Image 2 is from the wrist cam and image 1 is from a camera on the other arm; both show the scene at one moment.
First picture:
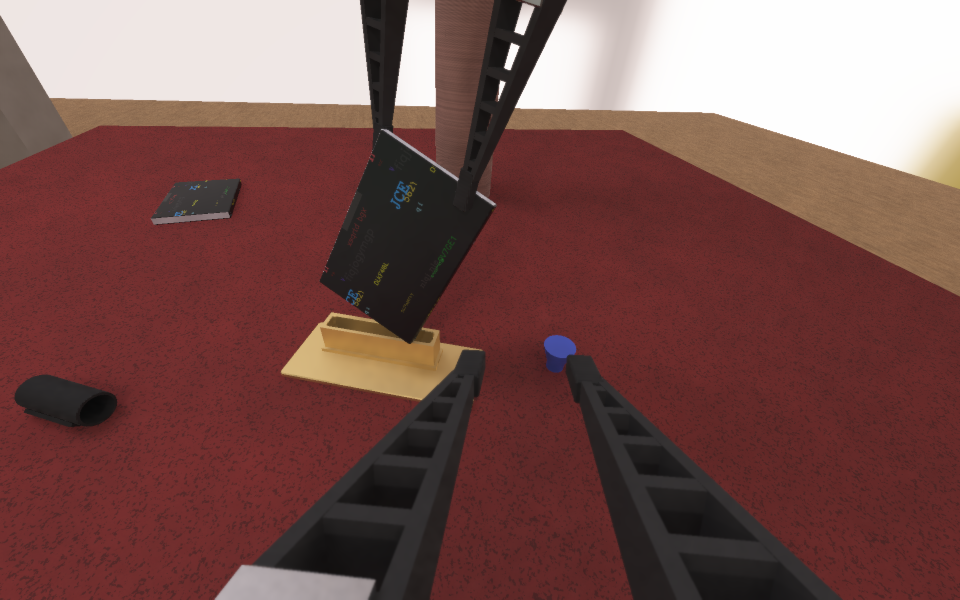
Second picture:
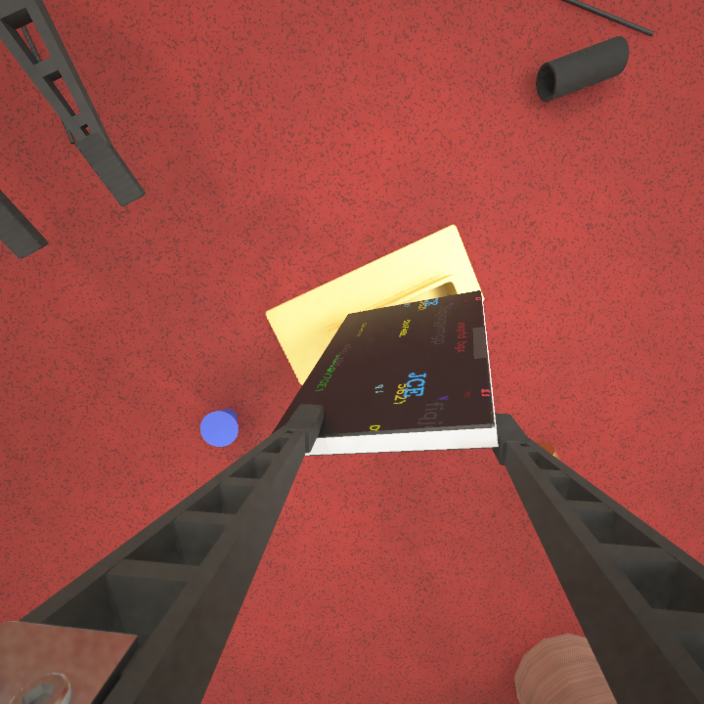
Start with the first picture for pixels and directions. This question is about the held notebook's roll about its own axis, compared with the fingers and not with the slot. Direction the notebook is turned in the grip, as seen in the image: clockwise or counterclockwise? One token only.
counterclockwise
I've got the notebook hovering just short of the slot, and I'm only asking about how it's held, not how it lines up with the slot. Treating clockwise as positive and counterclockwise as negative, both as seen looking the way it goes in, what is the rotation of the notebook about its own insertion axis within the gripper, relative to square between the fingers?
-15.4°
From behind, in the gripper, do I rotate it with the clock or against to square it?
with
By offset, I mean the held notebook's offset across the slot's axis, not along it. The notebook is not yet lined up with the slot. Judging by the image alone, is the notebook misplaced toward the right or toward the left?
Toward the left
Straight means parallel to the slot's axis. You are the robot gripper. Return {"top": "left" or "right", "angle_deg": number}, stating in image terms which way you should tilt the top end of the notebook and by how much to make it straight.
{"top": "left", "angle_deg": 27.8}
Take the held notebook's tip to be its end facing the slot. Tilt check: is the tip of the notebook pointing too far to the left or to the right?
left
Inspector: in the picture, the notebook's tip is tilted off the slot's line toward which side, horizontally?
Left
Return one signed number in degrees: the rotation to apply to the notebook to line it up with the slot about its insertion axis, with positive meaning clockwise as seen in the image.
-9.9
